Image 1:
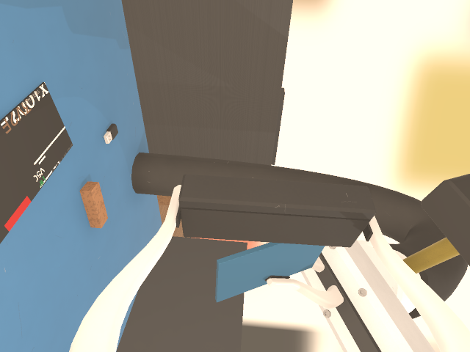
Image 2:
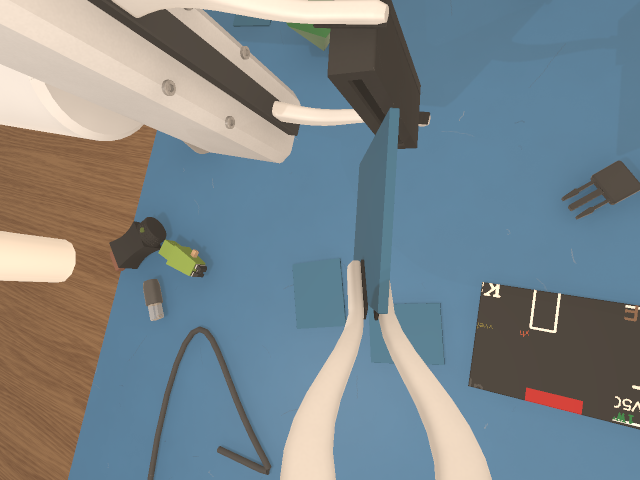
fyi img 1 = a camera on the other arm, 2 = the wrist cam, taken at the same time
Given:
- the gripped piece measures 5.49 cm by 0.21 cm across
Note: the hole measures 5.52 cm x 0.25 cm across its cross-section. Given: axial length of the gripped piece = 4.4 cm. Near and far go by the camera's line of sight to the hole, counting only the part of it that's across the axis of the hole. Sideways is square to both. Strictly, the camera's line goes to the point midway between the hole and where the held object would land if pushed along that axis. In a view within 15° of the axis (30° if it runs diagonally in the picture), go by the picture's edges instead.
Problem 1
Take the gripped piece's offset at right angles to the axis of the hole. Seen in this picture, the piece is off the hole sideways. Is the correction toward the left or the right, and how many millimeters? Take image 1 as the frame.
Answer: Toward the left, 6 mm
